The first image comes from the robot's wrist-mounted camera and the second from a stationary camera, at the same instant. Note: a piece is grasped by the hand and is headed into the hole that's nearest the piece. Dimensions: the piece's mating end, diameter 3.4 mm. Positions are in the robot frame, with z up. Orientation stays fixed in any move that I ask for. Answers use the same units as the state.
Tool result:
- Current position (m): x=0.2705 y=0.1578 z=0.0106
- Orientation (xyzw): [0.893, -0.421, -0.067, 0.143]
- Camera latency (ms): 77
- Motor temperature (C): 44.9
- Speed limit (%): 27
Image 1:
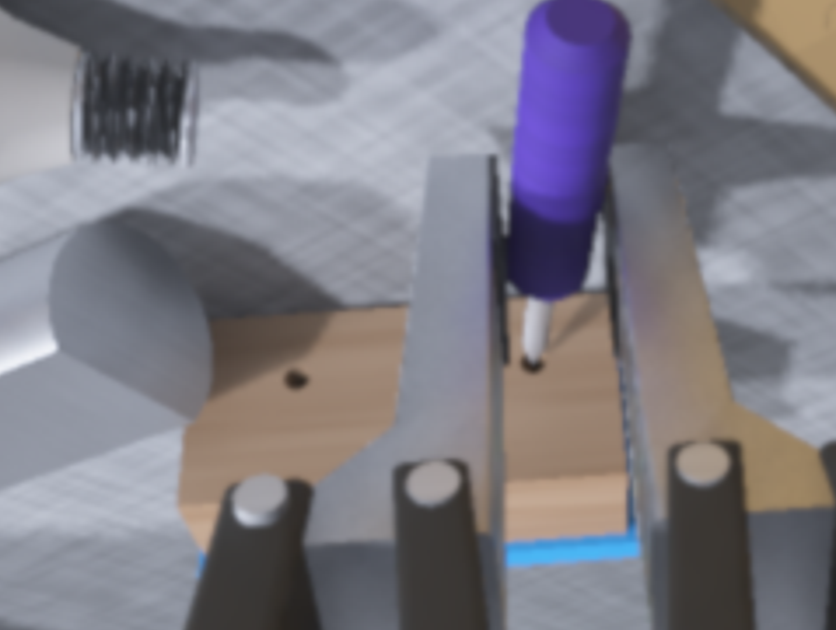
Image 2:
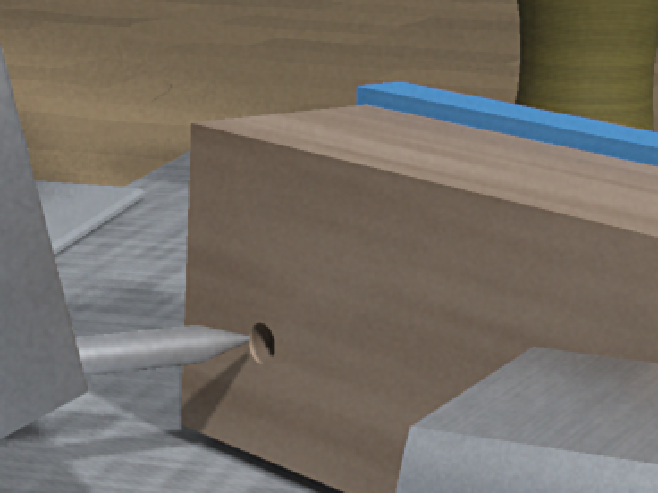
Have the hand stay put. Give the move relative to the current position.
x=0.0000 y=0.0000 z=0.0000
